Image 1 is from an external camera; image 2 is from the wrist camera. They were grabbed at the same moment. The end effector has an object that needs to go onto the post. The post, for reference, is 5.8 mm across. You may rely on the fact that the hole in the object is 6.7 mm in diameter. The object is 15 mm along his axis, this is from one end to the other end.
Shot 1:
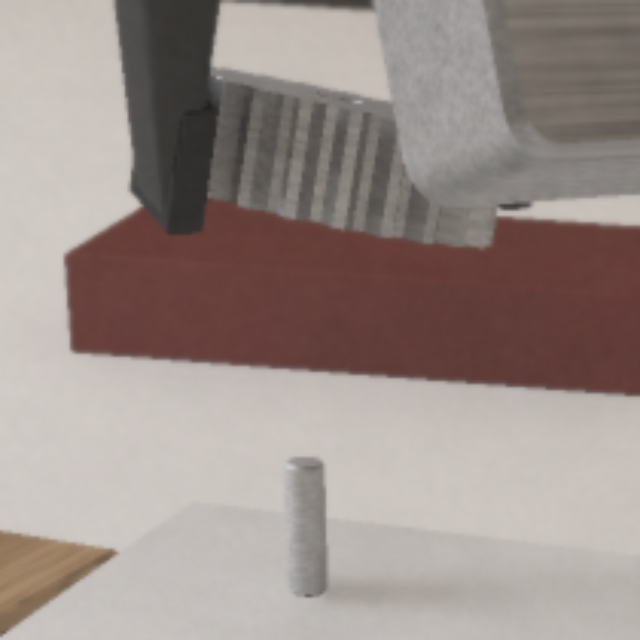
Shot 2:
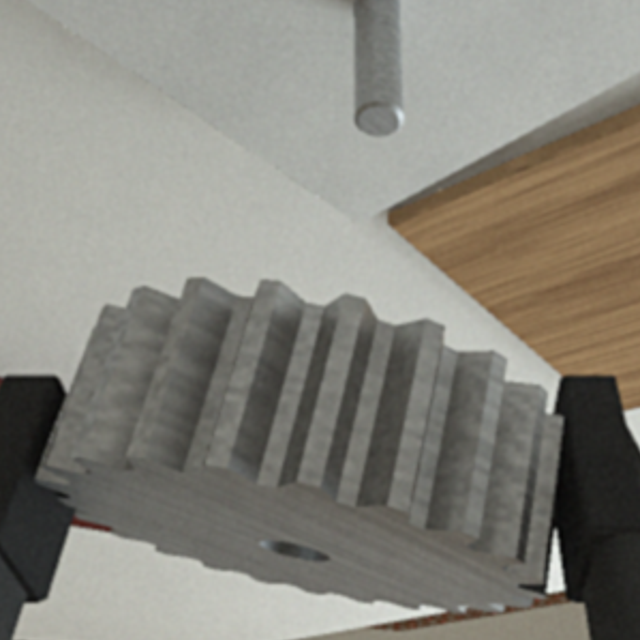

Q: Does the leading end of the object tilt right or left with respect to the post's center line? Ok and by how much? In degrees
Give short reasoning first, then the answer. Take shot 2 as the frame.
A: Leading end at (330,408)
10 mm back along its center line: (307,502)
If it were straight, that would be at (329,503)
The difference has a component of 22.3 px left
At about 10.43 px/mm, that's 22.3 / 10.43 = 2.1 mm
Its back end leans asin(2.1 / 10) = 12° that way, so its leading end points right
So: 12° right
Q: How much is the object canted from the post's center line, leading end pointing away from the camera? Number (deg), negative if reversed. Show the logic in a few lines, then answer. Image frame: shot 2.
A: If it were straight, the object would be seen about 67° from end-on
It's seen about 69° from end-on
Its back end leans 69 - 67 = 2° farther from the camera, so its leading end points closer to the camera
So: -2
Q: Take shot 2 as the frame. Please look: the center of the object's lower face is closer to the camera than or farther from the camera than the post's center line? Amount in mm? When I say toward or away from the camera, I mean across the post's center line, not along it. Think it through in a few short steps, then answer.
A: Shot 2: leading end at (330,408), post at (378,122)
Shot 1: leading end at (323,209), post at (304,461)
Let g be the gap along the axis, d the offset away from shot 2's camera, and s the offset to the right in shot 2
s ≈ -5.3 mm
In shot 2 it looks 27.1 mm out along the axis: 0.74 g + 0.68 d + 0.02 s = 27.1
In shot 1 it looks 34.4 mm out along the axis: 0.96 g + 0.26 d - 0.13 s = 34.4
Solving: g = 34.4 mm, d = 2.5 mm
So: 2.5 mm farther
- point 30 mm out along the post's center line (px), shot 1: (298,249)
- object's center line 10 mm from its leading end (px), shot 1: (335,135)
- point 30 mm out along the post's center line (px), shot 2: (382,356)
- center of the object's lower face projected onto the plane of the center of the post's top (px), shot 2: (333,137)
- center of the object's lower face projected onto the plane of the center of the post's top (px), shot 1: (329,452)
